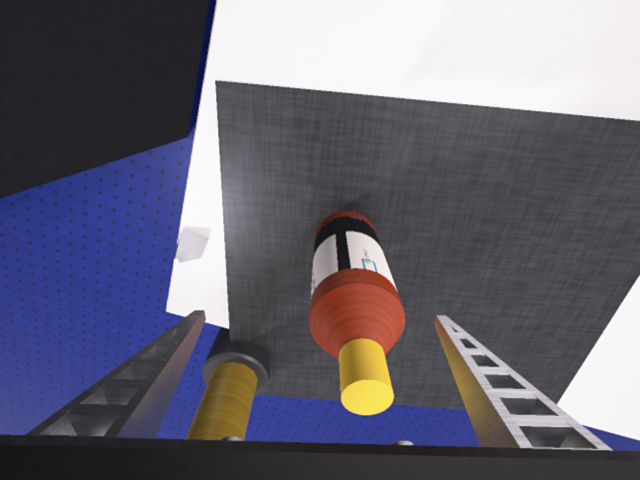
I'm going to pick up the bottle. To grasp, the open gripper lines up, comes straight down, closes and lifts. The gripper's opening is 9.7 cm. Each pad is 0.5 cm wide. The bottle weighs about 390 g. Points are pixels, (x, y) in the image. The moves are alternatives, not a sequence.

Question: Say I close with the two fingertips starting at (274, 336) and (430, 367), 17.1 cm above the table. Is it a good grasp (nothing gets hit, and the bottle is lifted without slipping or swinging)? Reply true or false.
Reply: true

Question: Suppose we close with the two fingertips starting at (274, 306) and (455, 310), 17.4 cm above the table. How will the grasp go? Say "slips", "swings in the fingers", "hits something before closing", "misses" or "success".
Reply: misses

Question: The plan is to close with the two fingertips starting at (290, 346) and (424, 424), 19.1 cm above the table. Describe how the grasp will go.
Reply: It's held firmly, and lifts cleanly.

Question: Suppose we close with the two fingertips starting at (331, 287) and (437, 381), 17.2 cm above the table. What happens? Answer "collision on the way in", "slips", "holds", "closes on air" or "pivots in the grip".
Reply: closes on air

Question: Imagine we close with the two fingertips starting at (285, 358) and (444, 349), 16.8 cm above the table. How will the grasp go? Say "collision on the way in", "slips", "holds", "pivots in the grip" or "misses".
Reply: holds

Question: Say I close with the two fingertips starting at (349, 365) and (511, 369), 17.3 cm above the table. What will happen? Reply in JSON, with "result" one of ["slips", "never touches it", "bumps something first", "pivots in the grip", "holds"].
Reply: {"result": "bumps something first"}

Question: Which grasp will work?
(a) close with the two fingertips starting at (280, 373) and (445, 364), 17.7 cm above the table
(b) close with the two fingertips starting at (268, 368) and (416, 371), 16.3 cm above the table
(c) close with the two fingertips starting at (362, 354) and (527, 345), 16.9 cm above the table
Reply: (a)

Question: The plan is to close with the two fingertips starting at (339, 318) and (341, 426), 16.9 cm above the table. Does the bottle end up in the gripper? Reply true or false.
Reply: false
